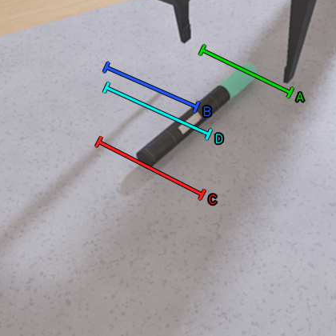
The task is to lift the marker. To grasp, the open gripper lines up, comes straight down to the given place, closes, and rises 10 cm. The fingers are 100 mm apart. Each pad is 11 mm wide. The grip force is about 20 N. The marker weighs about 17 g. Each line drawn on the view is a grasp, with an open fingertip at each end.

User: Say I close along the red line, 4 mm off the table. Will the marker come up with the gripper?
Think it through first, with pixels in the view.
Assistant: Open fingertips: [98, 141] and [202, 194]
Way in: clear.
The fingers overlap it by 12 mm from their tips.
Width at the pads: 15 mm
Once gripped, the pads press on it head-on.
Weight: about 17 g
Center of mass: [201, 111], 69 mm horizontally from the middle of where it's gripped
The pads can hold that.
Answer: Yes
